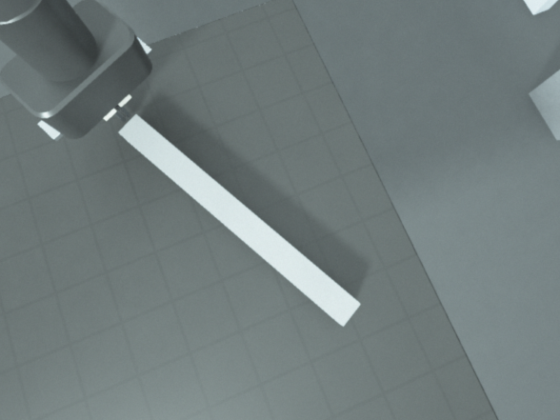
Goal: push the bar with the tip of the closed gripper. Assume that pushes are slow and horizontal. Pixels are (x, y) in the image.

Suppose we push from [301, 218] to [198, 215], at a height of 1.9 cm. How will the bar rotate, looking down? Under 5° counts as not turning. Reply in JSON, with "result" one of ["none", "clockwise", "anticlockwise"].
{"result": "none"}
